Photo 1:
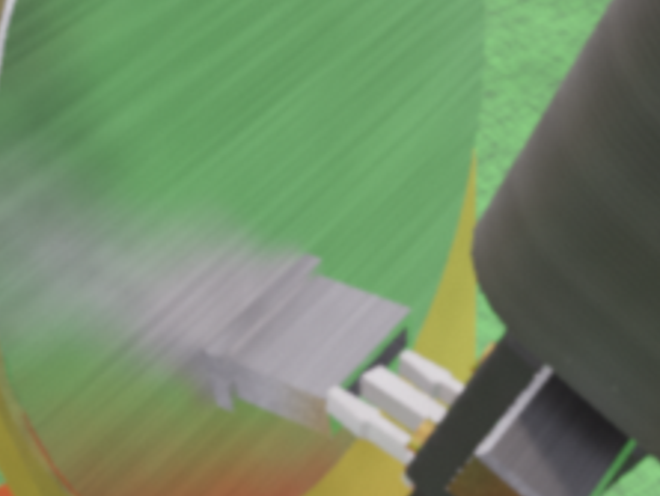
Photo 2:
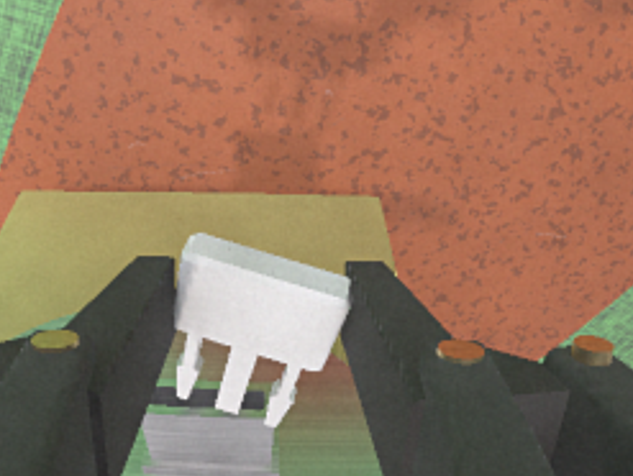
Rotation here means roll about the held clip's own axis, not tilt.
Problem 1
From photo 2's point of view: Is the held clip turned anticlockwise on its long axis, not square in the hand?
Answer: no

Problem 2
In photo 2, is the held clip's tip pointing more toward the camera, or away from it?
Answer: away

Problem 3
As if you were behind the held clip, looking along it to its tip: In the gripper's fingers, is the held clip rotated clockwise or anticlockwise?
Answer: clockwise

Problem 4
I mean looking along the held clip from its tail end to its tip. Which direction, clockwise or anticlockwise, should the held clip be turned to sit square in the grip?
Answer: anticlockwise

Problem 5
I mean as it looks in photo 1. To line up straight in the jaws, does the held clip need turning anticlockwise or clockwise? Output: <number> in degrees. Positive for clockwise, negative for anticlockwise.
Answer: -12
